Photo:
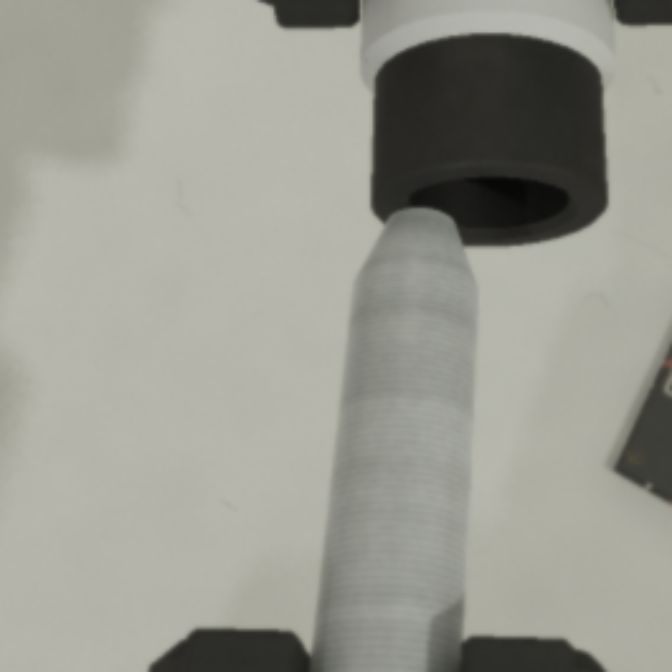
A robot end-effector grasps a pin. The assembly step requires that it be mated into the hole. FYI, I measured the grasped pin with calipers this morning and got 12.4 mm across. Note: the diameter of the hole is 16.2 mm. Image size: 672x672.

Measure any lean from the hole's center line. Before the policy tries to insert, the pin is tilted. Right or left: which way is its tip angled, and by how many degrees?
Right, 3 degrees
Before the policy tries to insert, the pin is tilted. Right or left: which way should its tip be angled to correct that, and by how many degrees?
Left, 3 degrees
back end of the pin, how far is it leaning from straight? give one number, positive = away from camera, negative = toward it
-9°
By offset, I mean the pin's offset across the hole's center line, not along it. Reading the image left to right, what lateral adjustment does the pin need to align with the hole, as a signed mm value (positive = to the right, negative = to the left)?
+6.8 mm
